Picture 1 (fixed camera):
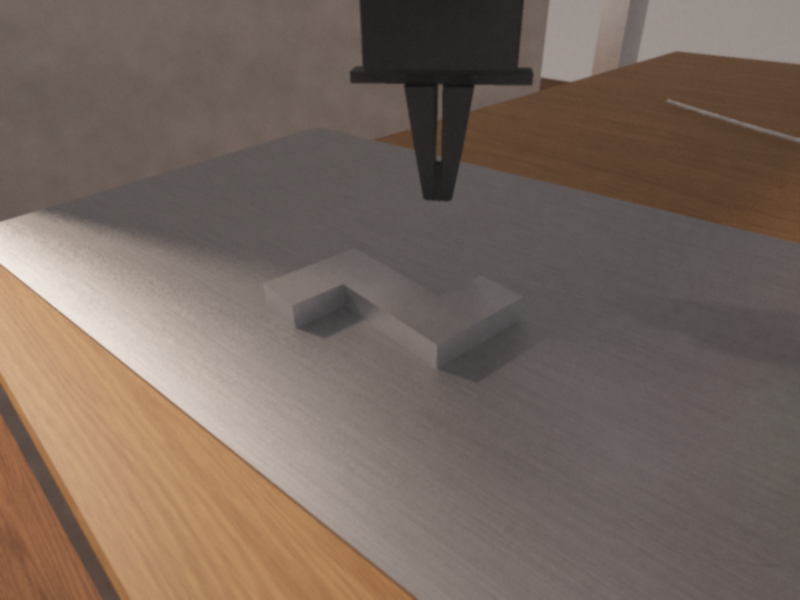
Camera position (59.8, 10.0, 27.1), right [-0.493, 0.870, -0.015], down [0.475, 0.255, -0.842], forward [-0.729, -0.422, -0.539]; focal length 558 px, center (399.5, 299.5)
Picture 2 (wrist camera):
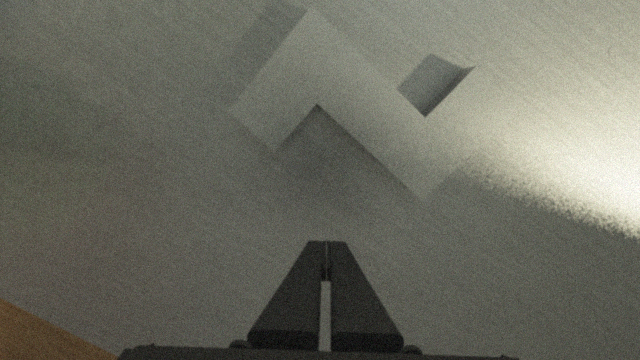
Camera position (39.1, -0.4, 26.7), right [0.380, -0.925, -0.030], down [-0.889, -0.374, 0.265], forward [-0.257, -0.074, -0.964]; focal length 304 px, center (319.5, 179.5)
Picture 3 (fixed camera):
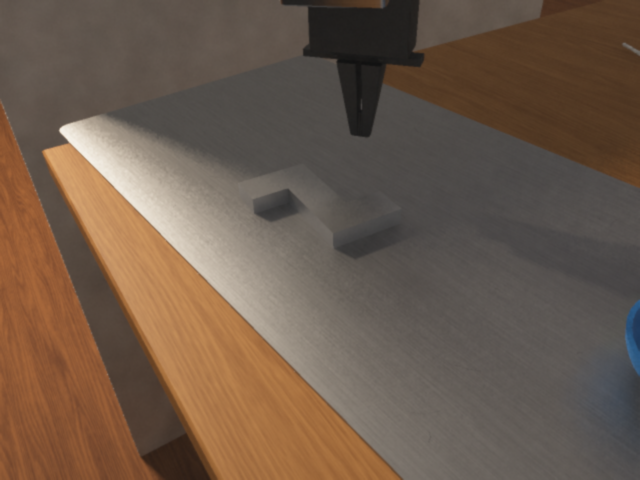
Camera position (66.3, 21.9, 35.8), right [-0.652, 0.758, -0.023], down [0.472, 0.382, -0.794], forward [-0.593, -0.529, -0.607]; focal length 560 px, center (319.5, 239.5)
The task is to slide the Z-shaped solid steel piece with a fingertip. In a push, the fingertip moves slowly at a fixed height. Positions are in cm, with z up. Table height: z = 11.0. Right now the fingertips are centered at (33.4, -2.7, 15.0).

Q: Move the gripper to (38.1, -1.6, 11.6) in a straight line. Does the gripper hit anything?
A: Yes
